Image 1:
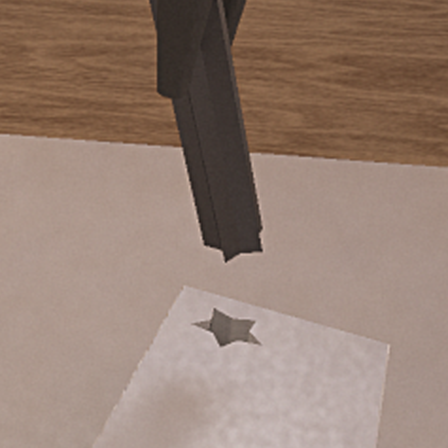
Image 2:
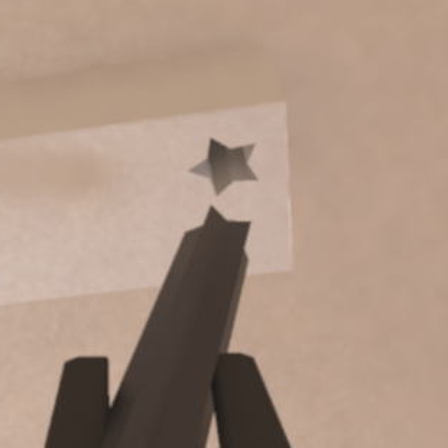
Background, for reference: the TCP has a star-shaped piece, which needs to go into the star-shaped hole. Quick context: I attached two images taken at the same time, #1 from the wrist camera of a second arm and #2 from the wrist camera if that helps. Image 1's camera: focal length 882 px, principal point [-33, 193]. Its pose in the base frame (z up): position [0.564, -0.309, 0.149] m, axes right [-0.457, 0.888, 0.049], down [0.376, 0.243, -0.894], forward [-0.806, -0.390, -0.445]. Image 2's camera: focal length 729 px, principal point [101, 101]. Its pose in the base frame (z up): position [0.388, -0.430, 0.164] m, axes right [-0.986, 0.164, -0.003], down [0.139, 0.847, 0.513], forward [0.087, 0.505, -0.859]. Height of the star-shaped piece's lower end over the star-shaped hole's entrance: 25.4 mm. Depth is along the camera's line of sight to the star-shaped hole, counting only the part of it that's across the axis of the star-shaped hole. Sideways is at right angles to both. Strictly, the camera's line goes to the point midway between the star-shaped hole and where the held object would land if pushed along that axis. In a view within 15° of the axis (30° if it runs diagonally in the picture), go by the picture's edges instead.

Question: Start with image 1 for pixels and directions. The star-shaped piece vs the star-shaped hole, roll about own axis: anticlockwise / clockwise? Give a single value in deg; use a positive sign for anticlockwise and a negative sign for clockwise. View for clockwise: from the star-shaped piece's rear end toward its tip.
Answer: -7

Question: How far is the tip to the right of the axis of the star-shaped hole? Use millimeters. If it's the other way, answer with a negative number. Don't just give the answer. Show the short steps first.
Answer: Tip at [236, 242], star-shaped hole at [228, 328]
Gap along the axis ≈ 25.4 mm
Pushed straight in, it lands at [216, 335]
Its miss has a component of 10.5 px to the left
Scale that way ≈ 4.37 px/mm
Offset = 10.5 / 4.37 = 2.4 mm
So: -2.4

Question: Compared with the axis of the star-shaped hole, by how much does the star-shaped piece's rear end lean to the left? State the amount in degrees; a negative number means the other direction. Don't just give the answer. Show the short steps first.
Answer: Tip at [236, 242]
30 mm back along its center line: [213, 131]
If it were straight, that would be at [262, 119]
The difference has a component of 44.1 px to the left
At about 4.96 px/mm, that's 44.1 / 4.96 = 8.9 mm
Its rear end leans asin(8.9 / 30) = 17° that way, so its tip points to the right
So: 17

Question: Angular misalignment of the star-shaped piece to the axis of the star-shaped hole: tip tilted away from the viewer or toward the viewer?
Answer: away

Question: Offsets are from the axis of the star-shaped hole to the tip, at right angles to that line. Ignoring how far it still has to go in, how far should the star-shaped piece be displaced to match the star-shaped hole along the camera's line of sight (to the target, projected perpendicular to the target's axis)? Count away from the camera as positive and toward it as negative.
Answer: +4.2 mm

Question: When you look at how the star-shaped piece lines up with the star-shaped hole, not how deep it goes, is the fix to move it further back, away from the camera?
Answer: Yes
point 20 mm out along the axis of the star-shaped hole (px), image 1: [244, 257]
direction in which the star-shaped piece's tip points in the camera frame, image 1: [0.31, 0.80, 0.51]
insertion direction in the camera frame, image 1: [-0.05, 0.89, 0.44]
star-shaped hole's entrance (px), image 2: [225, 166]
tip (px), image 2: [220, 236]
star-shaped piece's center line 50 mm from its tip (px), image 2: [166, 403]
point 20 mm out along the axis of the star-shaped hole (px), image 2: [239, 223]
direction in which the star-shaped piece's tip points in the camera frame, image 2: [0.30, -0.28, 0.91]
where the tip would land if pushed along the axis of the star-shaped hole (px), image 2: [205, 161]

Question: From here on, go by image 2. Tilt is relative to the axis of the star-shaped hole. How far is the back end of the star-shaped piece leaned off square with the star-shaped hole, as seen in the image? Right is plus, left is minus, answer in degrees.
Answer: -13°

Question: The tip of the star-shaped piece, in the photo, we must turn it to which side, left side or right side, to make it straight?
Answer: left

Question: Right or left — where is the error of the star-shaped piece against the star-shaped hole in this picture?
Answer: Left

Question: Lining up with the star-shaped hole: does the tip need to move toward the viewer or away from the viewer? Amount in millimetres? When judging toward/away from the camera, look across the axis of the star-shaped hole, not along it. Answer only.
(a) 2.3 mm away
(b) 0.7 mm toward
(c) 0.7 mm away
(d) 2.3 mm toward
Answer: a
